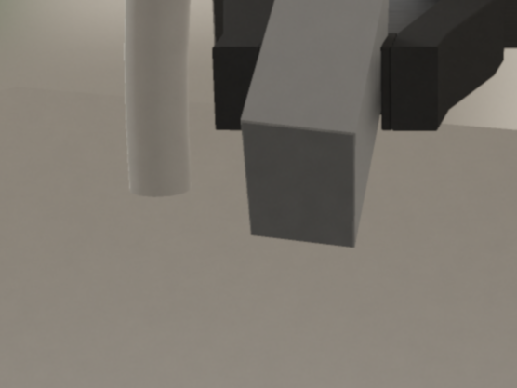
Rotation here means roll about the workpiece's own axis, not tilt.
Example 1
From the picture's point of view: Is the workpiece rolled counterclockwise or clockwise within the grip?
clockwise
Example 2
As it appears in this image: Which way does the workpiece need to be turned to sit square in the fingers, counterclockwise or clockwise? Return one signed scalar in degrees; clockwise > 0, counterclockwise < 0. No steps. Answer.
-4
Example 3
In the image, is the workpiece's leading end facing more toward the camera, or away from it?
toward
